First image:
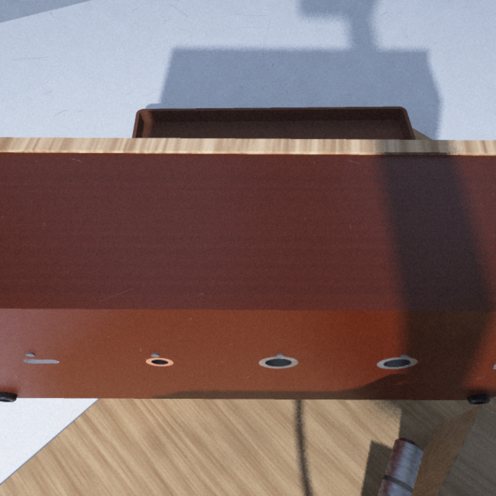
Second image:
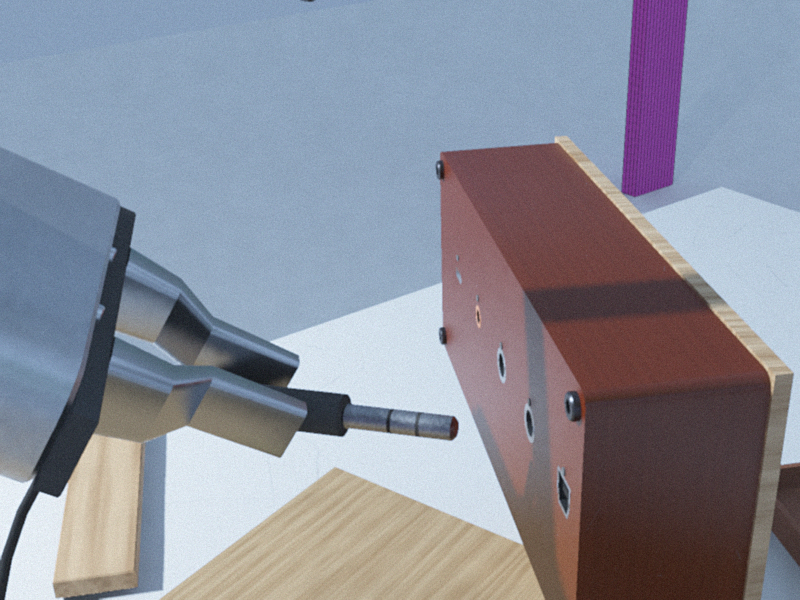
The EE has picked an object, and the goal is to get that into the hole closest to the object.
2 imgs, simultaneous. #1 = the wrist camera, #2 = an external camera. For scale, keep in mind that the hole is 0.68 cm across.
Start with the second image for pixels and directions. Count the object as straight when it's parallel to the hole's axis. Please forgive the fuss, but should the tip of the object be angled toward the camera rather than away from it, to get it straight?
No
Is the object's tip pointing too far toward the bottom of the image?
Yes
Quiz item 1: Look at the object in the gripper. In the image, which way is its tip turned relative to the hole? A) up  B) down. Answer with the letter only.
B
